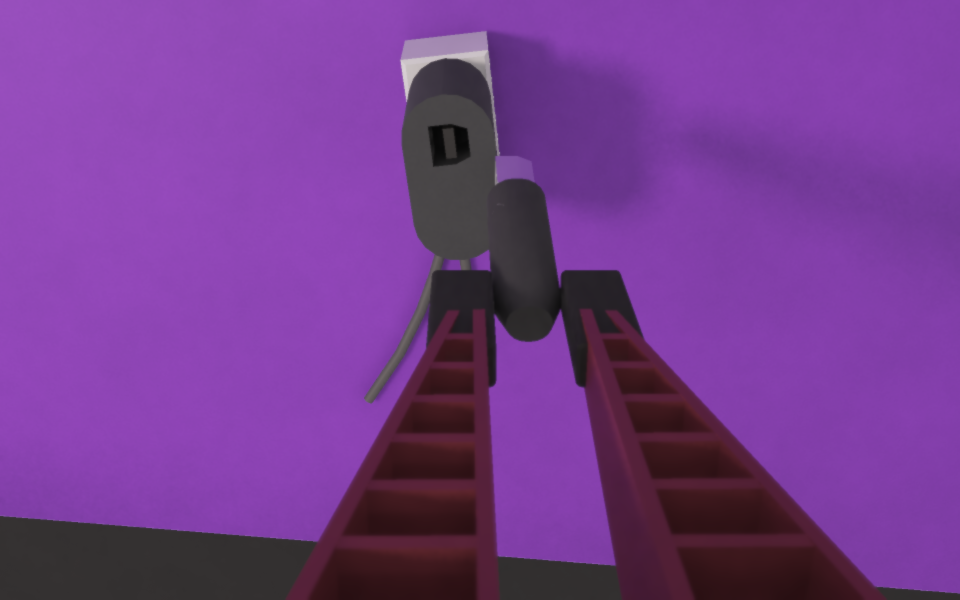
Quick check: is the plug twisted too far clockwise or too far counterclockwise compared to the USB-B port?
clockwise

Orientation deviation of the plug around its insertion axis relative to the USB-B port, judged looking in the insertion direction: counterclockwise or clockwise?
clockwise

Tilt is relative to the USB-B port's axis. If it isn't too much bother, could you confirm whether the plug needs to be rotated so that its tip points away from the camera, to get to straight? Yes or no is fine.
Yes

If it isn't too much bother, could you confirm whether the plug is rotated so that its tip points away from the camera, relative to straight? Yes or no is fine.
No

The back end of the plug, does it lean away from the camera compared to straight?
Yes

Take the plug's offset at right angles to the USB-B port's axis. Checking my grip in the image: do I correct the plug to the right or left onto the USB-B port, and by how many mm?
Left, 12.6 mm

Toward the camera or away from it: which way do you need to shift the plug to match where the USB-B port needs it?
Toward
